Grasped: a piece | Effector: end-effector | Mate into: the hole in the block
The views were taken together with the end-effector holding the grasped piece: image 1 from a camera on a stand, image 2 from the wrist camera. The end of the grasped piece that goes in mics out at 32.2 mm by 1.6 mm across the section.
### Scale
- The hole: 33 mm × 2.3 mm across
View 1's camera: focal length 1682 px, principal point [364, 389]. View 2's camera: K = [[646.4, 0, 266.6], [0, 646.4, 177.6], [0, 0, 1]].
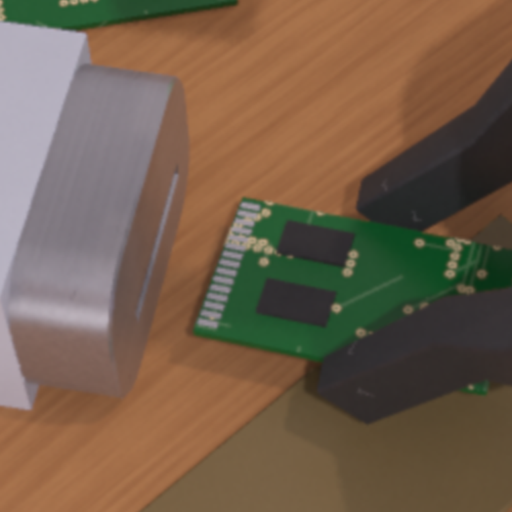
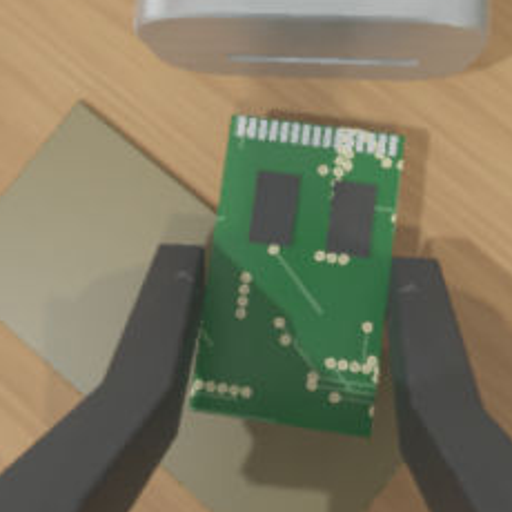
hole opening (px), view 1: [157, 240]
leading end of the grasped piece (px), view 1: [218, 264]
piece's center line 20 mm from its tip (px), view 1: [322, 285]
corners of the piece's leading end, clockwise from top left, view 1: [242, 196], [242, 201], [193, 335], [192, 330]
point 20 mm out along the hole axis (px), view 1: [265, 256]
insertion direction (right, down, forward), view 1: [-0.99, -0.15, 0.06]
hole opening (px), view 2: [320, 60]
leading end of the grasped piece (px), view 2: [317, 125]
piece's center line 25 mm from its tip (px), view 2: [300, 259]
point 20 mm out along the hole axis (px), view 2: [315, 170]
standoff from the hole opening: 11.1 mm
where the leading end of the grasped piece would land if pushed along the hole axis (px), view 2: [320, 66]
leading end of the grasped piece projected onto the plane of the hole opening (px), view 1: [159, 255]

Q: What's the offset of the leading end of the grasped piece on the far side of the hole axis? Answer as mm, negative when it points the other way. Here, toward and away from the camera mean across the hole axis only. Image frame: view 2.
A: +4.6

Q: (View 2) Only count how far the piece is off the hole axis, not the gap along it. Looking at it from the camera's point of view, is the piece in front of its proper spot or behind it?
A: behind

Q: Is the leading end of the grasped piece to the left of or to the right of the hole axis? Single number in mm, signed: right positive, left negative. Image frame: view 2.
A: 0.0

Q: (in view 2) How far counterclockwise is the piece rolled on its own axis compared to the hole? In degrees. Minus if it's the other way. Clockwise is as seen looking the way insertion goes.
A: -2.5

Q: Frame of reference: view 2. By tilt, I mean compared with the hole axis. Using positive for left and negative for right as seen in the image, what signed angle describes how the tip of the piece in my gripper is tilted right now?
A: -4.6°

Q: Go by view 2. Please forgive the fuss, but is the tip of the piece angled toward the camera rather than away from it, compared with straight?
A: No

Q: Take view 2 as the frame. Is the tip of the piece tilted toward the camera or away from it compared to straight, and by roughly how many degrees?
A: Away from the camera, 1.5°
